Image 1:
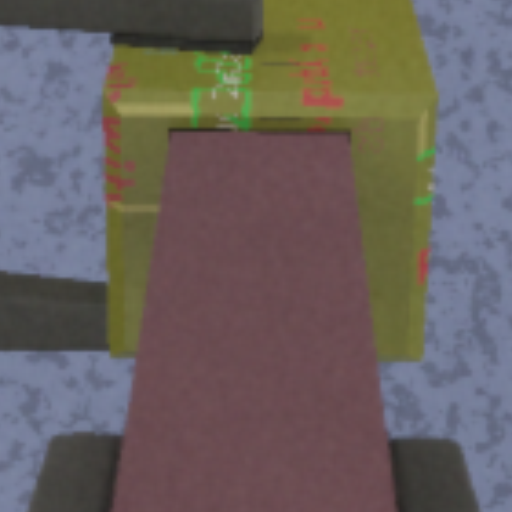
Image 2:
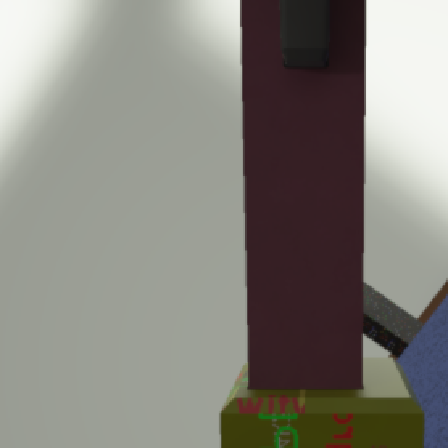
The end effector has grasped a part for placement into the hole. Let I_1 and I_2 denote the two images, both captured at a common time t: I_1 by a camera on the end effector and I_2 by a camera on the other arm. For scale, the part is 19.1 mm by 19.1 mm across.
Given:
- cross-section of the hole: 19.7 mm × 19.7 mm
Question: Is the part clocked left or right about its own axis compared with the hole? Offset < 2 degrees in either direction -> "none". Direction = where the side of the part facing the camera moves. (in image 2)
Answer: none
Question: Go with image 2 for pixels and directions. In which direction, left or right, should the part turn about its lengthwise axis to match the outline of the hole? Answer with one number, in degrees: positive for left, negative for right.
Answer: 0.0
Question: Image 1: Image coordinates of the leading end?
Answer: (258, 214)
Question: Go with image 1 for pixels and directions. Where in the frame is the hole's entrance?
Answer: (258, 213)
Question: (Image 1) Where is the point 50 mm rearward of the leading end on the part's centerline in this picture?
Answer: (255, 453)
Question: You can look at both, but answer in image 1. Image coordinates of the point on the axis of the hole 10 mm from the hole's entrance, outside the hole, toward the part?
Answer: (258, 251)
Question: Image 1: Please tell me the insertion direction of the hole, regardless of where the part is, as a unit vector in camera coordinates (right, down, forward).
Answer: [0.01, -0.40, 0.92]
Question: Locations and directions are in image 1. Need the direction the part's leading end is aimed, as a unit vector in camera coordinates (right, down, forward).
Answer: [0.01, -0.40, 0.92]
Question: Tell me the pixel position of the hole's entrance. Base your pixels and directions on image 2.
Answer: (306, 376)
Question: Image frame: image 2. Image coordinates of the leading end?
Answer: (306, 375)
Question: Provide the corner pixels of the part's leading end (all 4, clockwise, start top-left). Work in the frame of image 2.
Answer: (258, 364), (356, 364), (362, 388), (248, 388)
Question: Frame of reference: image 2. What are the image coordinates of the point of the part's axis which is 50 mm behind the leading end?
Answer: (305, 85)
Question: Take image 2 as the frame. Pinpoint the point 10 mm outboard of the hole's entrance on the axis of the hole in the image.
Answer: (306, 322)
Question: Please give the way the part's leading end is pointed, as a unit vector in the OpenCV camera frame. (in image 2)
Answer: [0.00, 0.98, 0.21]
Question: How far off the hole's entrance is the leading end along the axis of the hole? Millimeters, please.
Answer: 0 mm
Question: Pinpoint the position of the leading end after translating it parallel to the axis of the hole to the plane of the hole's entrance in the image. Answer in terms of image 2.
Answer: (306, 376)
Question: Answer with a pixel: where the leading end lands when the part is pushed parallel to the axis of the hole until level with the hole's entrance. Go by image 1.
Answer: (258, 213)
